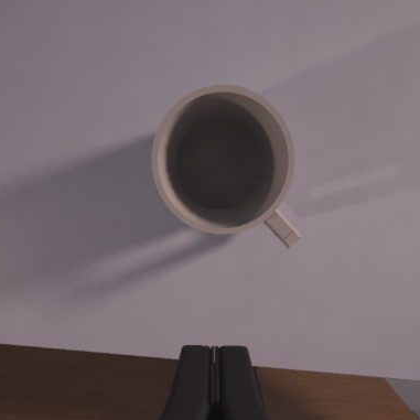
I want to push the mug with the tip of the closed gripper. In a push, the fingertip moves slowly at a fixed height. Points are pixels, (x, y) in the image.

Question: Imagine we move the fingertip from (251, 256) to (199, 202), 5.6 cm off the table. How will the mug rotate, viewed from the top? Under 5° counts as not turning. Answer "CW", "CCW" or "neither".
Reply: CW
